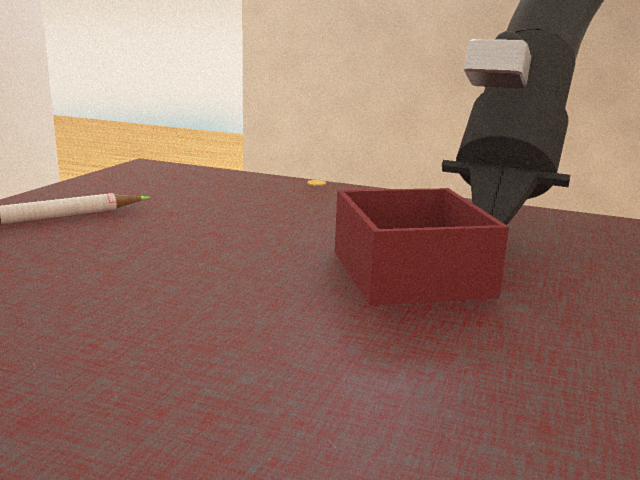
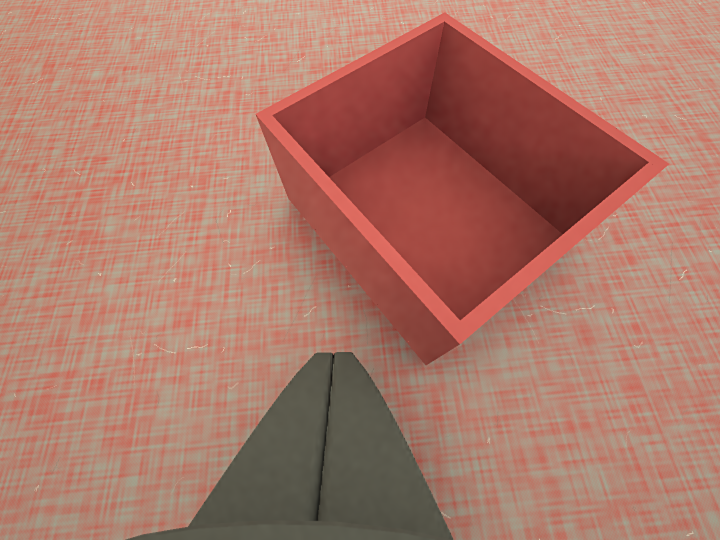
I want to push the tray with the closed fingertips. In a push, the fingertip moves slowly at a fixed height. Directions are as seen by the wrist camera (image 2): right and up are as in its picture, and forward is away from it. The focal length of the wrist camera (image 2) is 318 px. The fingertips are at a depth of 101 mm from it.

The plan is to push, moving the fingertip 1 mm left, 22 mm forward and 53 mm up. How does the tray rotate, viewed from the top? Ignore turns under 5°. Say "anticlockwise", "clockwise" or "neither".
clockwise
